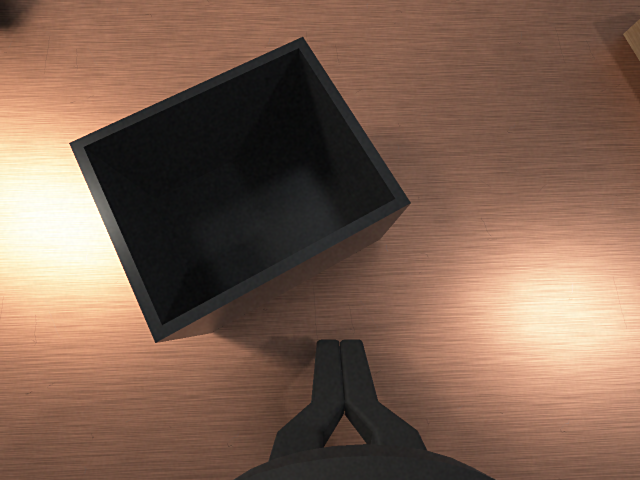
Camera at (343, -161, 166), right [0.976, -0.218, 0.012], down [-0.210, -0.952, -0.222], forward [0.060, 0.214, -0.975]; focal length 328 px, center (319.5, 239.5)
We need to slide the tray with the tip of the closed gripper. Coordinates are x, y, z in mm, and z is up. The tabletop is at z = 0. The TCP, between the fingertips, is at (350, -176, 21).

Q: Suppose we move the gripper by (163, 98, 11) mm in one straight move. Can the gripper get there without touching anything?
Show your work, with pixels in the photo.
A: Path of the gripper's tip: (339, 347) to (622, 66)
Height above the table: 21 mm to 32 mm
Nothing is in the way.
Answer: Yes.
